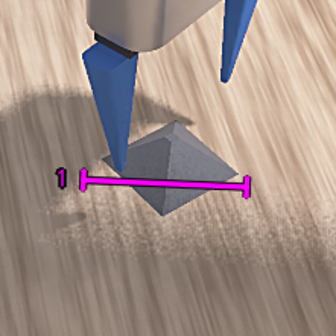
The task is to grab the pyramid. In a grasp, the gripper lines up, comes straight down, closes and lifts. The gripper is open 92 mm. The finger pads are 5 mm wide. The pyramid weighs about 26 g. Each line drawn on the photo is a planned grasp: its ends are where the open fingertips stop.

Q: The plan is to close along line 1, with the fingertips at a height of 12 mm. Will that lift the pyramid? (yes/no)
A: no
